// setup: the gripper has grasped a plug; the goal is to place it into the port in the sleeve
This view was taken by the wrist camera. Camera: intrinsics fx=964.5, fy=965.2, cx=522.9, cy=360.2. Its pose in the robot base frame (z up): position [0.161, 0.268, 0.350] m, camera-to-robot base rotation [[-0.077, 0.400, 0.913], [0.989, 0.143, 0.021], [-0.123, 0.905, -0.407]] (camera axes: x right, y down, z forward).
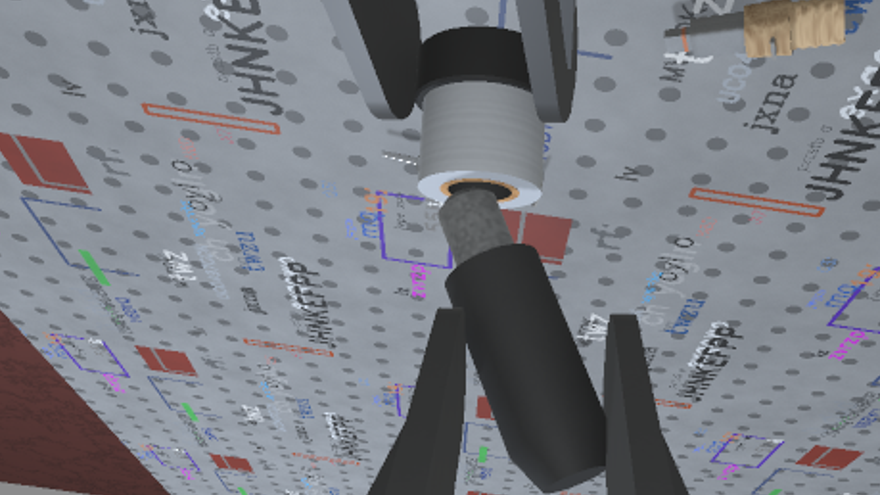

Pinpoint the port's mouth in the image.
(479, 191)

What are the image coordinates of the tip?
(463, 199)

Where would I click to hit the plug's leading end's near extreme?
(462, 189)

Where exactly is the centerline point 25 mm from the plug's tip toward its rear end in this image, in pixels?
(514, 328)

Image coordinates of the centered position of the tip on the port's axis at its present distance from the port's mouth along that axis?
(479, 200)

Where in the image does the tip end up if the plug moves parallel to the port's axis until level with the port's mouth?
(464, 190)

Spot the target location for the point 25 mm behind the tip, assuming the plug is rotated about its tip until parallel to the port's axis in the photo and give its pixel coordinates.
(455, 344)

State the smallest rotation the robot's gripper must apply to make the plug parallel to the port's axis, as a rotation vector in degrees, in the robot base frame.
[22, 12, -8]

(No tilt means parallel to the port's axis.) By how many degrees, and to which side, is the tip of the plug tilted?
22° to the left

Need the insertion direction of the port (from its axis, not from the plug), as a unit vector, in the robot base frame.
[-0.28, -0.09, -0.96]

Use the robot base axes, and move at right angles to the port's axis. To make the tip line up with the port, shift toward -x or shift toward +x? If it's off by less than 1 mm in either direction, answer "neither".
neither

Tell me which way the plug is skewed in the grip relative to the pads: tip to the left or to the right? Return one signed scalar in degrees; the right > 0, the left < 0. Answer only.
-23

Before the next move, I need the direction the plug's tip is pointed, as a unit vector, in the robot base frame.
[-0.05, -0.47, -0.88]

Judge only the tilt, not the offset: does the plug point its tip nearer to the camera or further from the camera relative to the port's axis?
Further

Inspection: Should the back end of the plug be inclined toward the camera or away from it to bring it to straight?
The back end should be inclined 13° away from the camera.

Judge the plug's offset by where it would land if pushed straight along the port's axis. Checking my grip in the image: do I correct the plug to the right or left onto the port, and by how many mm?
Right, 3 mm

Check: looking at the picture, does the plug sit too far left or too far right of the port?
Too far left
